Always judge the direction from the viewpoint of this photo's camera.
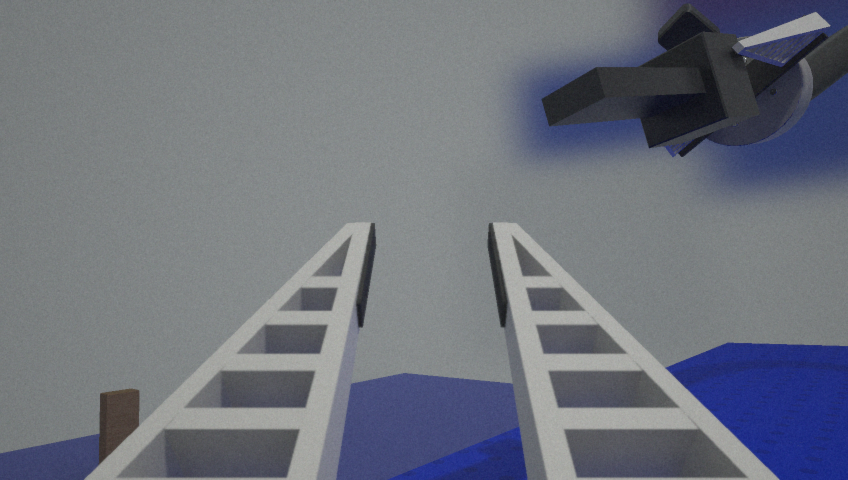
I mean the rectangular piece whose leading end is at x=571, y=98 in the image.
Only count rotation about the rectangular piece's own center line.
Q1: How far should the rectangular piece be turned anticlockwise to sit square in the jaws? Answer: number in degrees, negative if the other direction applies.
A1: 22
